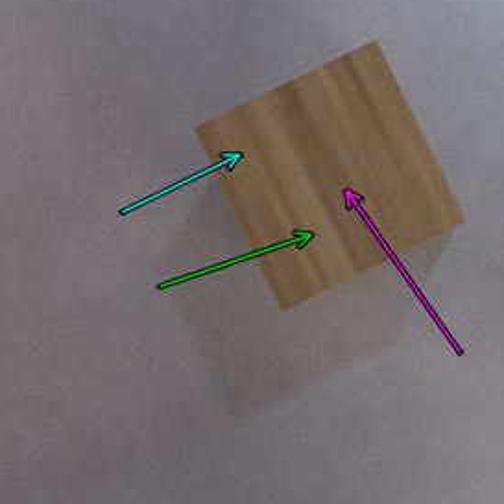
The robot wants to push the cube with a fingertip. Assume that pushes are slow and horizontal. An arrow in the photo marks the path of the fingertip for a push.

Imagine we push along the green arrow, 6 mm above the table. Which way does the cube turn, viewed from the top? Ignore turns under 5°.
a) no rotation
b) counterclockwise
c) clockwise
b
